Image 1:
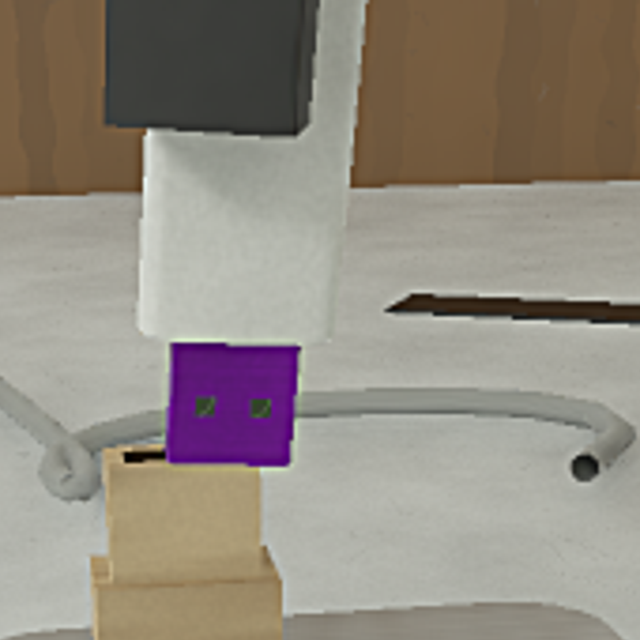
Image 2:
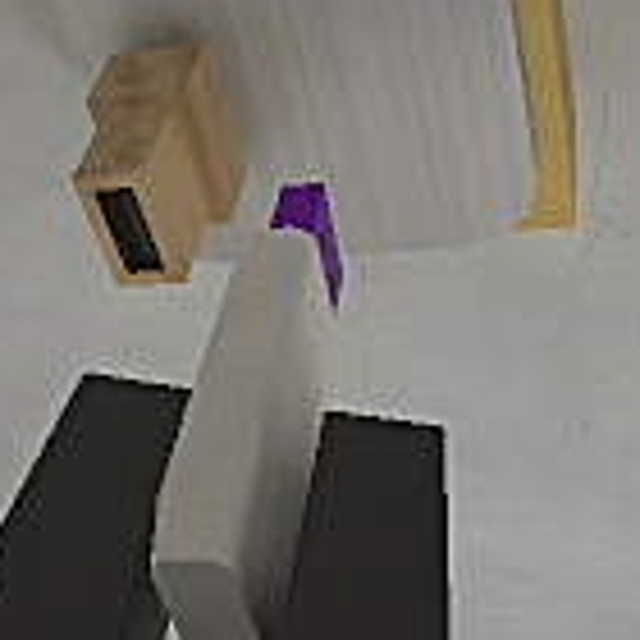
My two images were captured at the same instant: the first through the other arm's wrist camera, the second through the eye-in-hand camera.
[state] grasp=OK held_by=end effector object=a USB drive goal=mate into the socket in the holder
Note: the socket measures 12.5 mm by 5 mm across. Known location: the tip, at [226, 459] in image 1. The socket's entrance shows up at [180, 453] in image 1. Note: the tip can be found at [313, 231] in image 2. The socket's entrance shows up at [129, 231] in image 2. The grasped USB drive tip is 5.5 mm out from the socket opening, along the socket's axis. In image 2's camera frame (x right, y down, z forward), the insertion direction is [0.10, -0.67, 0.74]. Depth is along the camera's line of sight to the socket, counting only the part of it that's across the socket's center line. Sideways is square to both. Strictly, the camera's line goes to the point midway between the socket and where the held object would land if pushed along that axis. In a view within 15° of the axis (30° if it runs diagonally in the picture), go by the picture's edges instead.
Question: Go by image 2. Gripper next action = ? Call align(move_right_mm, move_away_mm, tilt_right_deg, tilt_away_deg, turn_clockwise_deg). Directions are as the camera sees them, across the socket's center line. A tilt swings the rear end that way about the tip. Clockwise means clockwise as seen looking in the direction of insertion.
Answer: align(-19.0, 14.0, 1, 5, -2)
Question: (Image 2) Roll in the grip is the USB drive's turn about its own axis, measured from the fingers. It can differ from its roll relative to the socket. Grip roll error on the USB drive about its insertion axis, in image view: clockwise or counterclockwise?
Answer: counterclockwise
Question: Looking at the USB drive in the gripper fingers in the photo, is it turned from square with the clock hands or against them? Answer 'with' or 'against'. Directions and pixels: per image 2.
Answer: against
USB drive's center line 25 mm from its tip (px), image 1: [245, 191]
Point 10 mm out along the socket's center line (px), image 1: [178, 361]
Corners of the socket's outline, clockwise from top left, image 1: [121, 451], [234, 444], [240, 456], [125, 463]
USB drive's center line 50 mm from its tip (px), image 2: [214, 624]
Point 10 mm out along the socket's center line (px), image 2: [104, 291]
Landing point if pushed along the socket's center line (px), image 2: [321, 198]
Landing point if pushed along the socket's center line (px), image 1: [227, 513]
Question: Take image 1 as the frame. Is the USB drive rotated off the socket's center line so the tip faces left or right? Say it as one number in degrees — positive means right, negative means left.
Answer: -5
